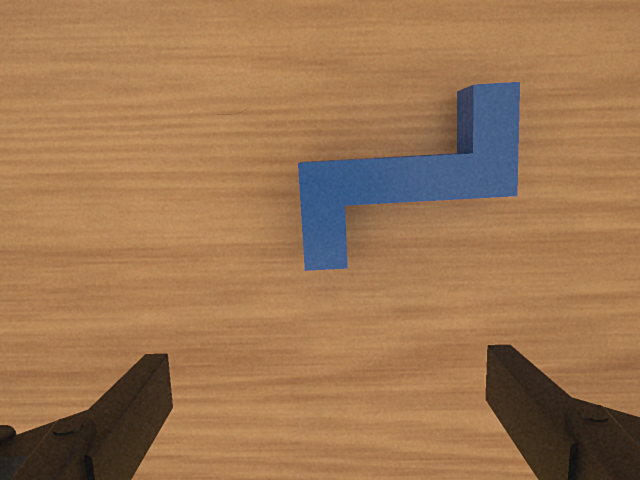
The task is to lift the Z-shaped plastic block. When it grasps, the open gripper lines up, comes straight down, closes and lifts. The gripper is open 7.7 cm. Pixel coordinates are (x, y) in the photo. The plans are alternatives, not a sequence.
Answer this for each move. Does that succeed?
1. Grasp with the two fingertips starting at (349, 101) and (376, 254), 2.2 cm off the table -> Yes.
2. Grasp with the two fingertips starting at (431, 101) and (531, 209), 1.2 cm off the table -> Yes.
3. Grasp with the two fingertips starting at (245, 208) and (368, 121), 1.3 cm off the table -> No.
